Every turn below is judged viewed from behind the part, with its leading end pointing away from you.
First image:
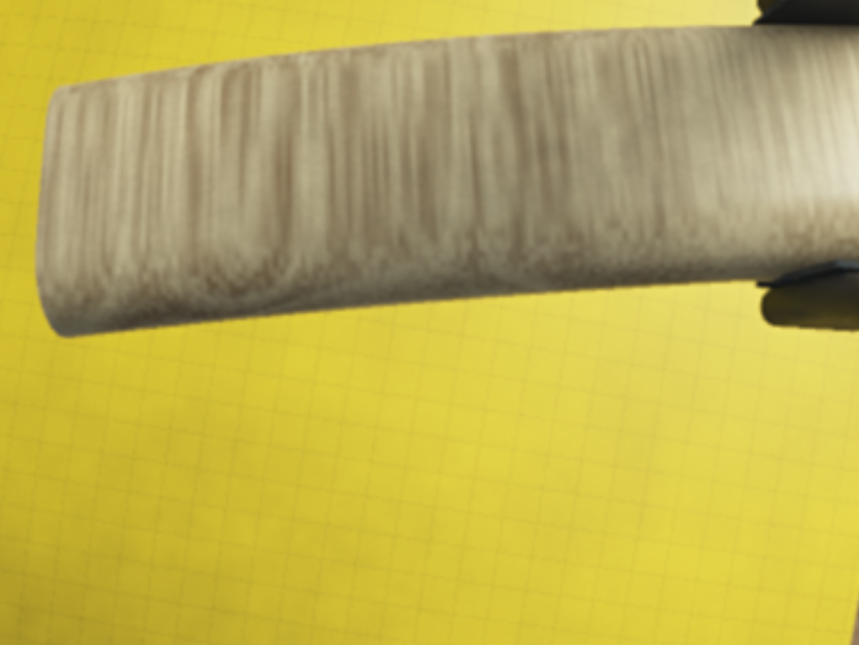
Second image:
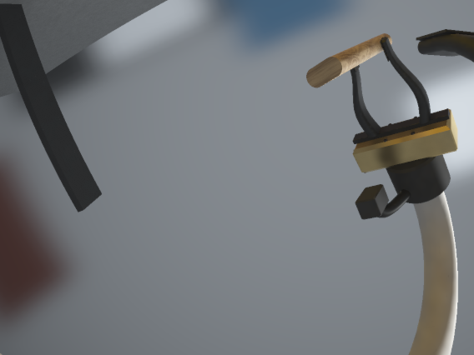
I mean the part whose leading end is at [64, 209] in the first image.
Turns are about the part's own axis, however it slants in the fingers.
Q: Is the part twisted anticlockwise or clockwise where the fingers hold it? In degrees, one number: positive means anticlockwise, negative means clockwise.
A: -12
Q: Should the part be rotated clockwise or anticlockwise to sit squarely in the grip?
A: anticlockwise
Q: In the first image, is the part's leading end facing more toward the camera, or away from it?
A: away
